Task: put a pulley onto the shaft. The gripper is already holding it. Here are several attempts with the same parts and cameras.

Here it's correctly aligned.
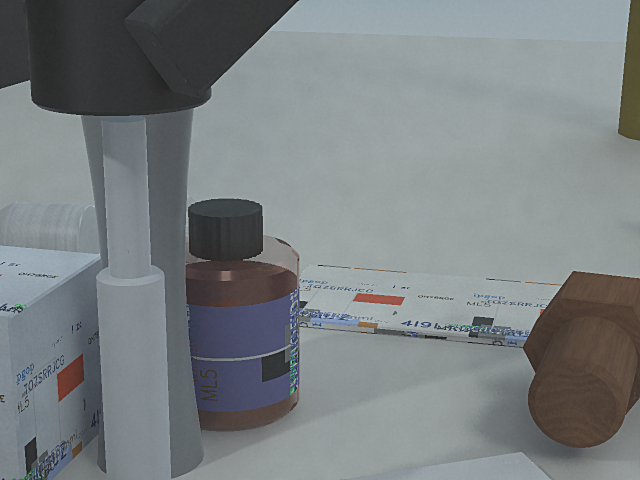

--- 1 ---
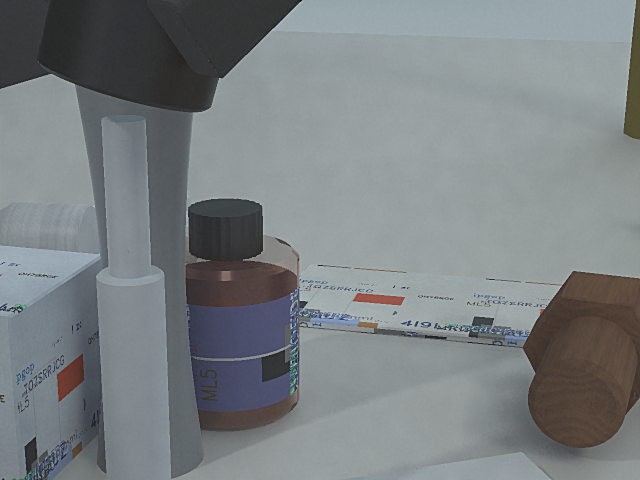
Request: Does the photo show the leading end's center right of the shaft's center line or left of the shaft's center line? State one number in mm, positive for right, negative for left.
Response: 0.4

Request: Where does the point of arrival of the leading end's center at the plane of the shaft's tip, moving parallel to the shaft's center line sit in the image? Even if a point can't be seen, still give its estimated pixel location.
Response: x=125, y=118

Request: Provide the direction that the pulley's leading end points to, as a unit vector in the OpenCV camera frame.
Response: [-0.29, 0.93, 0.23]

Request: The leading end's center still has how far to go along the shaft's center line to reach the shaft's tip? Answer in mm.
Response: 6.0 mm
